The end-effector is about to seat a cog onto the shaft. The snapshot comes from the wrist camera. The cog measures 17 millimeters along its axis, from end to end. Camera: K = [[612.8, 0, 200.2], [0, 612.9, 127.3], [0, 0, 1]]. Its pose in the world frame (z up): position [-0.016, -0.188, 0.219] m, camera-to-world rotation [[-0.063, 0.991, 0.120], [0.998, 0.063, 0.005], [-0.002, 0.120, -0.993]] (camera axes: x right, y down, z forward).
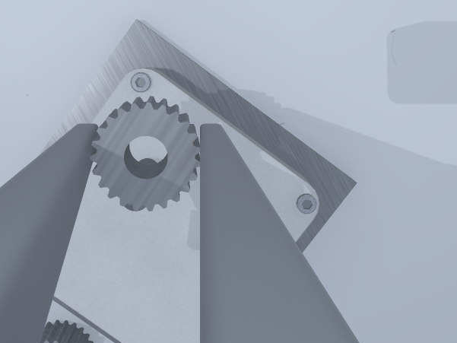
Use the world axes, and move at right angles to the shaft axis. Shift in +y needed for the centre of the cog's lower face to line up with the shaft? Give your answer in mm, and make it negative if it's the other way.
-3
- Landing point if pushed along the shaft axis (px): [149, 144]
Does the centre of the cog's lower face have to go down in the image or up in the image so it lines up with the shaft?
Down
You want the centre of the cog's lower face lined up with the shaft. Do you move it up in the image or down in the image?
Down
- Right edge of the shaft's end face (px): [142, 198]
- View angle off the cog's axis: 10°
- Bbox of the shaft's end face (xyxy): [126, 189, 142, 206]
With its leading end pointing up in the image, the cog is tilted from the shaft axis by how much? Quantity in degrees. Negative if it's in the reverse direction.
1
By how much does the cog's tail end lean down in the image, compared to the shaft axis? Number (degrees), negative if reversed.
1
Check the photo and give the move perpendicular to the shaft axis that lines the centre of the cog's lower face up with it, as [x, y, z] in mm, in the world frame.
[14.3, -3.2, 0.0]
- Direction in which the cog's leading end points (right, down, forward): [-0.04, -0.14, 0.99]
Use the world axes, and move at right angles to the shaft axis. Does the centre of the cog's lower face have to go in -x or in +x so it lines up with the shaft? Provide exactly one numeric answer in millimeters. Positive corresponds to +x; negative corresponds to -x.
14
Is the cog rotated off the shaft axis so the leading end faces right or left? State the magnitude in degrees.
Left, 2°
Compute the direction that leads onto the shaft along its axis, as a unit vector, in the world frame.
[0.00, 0.00, -1.00]
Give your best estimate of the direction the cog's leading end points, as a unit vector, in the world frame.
[-0.02, -0.04, -1.00]
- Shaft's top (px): [134, 198]
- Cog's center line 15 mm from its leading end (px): [146, 156]
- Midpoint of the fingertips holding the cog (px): [149, 132]
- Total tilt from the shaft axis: 3°
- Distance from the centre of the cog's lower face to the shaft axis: 15 mm
